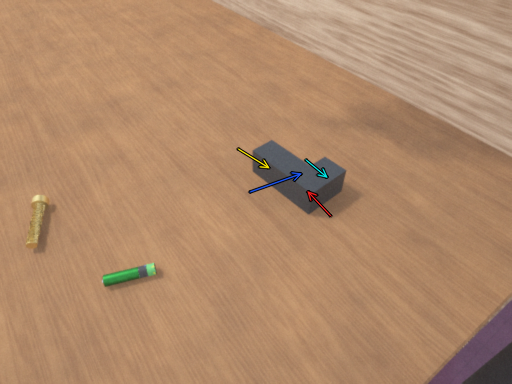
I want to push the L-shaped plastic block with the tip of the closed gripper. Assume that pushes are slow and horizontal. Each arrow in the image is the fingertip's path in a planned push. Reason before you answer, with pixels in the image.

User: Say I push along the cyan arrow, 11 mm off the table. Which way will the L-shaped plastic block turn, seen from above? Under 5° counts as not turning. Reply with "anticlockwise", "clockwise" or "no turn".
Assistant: Center of mass: (296, 176)
Path: (305, 160) to (326, 176)
Looking along the push, its line passes 30 mm left of the center of mass.
Pushing on the left turns it clockwise.
Answer: clockwise
